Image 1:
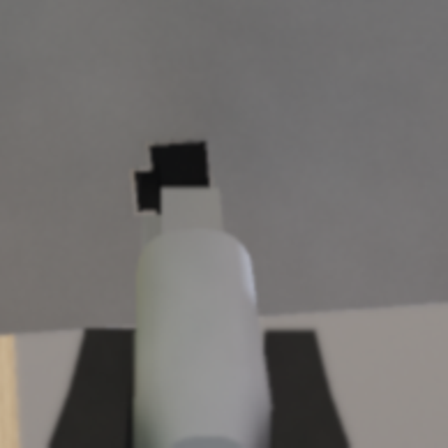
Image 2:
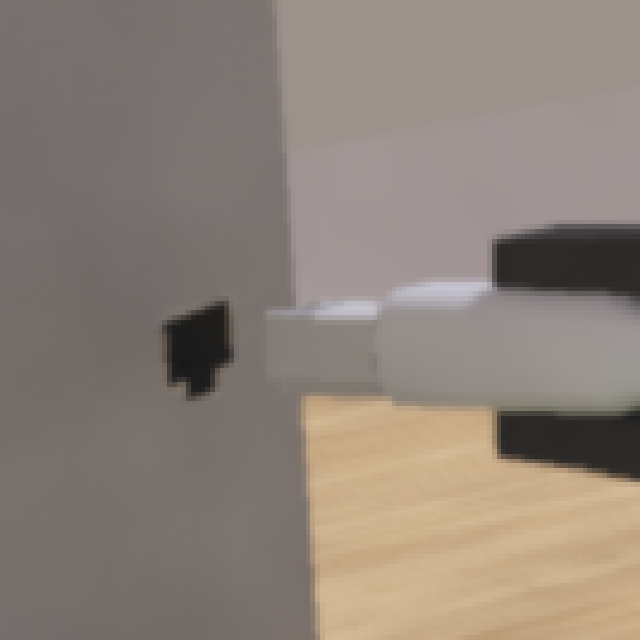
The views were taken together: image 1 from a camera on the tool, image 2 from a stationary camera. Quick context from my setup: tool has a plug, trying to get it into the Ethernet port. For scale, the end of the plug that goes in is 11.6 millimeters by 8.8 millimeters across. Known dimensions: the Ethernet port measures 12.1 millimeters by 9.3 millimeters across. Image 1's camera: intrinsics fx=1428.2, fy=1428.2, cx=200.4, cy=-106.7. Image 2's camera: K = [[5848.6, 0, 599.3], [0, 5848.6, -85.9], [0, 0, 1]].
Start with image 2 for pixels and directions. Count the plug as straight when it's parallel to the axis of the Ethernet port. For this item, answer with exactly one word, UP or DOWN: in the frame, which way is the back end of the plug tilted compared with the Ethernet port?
UP
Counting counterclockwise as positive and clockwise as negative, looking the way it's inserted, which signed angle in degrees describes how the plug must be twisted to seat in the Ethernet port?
5°
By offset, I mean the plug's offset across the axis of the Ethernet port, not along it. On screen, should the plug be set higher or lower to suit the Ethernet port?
lower
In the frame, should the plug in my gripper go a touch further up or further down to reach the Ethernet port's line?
down
